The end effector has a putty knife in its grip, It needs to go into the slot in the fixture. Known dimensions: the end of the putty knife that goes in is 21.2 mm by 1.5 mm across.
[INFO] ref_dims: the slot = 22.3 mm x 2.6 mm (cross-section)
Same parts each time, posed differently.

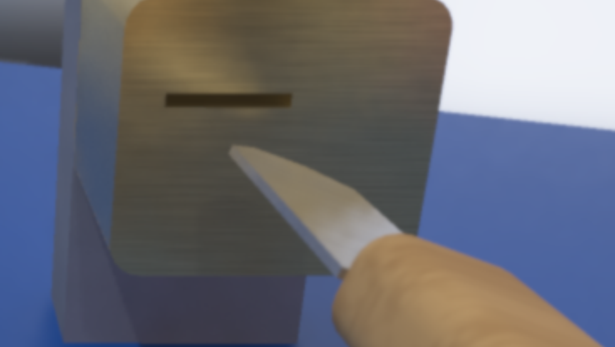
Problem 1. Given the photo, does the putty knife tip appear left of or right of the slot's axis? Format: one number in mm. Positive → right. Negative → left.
4.2
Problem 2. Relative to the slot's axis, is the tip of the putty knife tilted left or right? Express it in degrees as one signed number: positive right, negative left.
0
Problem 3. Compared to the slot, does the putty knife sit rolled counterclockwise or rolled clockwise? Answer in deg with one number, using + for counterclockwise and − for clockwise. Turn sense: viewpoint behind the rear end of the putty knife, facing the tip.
-19
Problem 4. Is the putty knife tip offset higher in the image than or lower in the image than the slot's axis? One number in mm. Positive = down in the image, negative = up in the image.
5.0
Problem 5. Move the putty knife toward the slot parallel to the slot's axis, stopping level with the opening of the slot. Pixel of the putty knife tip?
(249, 128)

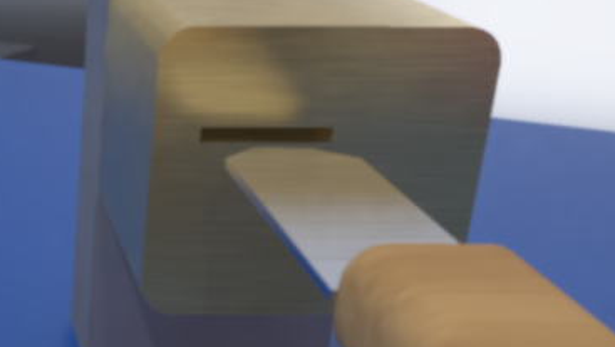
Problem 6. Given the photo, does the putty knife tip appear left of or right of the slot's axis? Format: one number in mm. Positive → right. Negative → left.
0.0
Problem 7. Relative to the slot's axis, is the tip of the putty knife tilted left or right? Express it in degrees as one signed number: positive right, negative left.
0
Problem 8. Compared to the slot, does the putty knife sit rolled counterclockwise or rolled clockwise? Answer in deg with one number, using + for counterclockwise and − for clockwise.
0
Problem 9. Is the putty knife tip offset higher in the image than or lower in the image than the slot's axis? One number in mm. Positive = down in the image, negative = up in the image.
0.0
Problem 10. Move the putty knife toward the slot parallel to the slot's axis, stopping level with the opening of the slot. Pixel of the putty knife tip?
(266, 135)

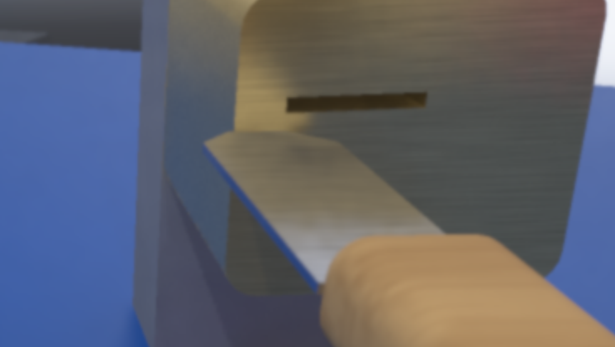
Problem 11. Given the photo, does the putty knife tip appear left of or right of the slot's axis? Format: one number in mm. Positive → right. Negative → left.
-15.4
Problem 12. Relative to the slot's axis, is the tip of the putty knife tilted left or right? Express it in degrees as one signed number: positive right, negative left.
-2
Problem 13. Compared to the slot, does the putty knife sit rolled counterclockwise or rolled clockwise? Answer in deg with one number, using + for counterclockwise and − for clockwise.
-2
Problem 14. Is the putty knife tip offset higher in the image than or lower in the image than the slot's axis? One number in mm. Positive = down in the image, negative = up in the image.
4.8
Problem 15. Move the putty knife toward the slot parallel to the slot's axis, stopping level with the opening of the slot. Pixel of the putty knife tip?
(256, 132)

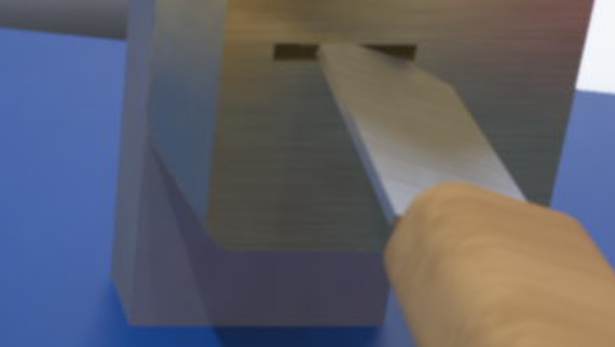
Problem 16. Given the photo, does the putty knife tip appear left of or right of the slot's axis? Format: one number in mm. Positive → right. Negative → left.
4.3
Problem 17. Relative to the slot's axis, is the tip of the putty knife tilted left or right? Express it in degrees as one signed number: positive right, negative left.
6
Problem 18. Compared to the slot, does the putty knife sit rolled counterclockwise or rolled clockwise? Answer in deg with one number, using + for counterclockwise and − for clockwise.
-16
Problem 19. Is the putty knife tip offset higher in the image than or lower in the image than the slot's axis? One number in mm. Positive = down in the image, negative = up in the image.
-0.1
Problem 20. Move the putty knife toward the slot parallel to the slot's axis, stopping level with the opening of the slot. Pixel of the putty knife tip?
(372, 51)

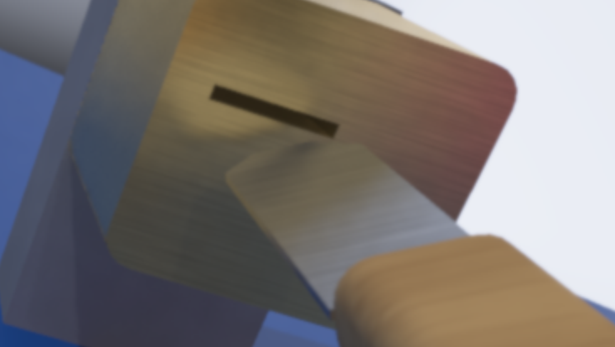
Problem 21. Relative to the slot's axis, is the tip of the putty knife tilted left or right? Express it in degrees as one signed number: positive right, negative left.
0
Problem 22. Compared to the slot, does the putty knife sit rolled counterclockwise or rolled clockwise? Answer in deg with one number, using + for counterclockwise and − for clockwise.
30
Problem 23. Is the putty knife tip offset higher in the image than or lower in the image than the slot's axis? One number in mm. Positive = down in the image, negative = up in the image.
4.8
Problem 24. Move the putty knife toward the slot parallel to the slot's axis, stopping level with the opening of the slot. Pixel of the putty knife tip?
(272, 141)

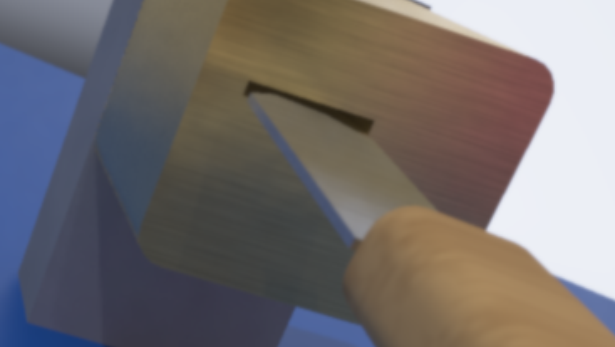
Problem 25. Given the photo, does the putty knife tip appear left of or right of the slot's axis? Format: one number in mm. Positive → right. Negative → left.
-3.0
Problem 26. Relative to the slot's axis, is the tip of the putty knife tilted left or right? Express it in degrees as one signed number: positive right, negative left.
1
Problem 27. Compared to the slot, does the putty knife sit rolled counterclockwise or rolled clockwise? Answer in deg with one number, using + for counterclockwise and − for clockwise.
-3
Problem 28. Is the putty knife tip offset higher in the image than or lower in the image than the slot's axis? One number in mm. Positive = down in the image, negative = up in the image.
-1.2
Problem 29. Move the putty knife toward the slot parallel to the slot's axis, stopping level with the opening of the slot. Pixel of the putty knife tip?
(291, 100)

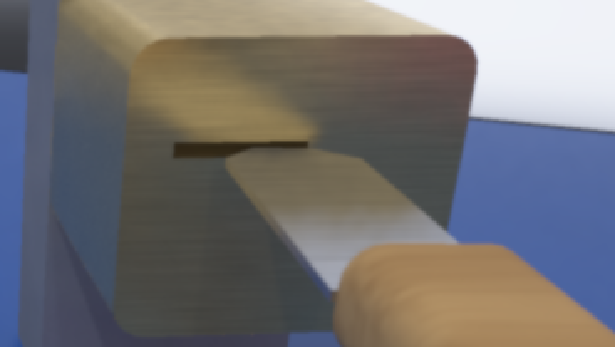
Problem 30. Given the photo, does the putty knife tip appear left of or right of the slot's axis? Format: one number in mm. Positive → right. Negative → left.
6.4
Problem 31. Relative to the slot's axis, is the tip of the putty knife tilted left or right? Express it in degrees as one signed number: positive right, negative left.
5
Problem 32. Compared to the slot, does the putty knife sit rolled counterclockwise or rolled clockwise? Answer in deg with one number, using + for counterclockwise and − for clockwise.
0
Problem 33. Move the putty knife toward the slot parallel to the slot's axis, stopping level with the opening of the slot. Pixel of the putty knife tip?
(279, 149)

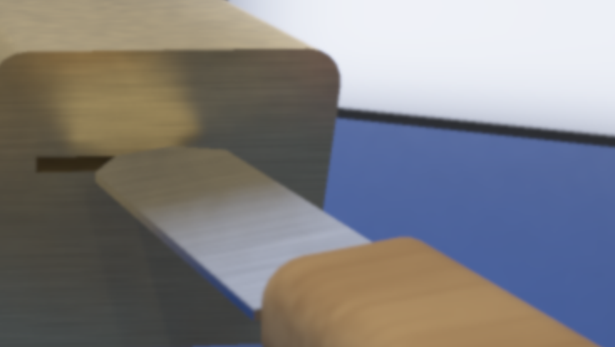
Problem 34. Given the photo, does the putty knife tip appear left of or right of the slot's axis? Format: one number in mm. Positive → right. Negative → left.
6.1
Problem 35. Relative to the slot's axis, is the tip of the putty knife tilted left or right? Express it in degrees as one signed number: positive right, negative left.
-6
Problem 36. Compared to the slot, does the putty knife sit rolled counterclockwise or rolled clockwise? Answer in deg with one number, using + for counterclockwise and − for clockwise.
7
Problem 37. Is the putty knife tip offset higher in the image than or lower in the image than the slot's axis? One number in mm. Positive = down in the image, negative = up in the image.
-1.7
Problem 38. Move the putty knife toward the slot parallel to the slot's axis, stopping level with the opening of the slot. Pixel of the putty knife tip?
(142, 152)
